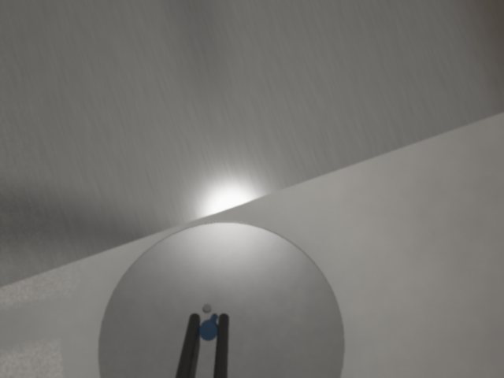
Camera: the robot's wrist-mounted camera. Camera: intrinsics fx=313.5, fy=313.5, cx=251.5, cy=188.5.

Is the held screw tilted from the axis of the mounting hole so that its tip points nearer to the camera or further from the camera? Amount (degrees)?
Nearer, 1 degree
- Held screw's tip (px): (214, 316)
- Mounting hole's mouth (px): (207, 308)
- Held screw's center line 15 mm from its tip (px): (208, 329)
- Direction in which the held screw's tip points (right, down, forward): [0.03, 0.08, 1.00]
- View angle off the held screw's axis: 19 degrees
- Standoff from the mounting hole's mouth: 8.2 mm
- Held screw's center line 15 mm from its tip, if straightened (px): (212, 329)
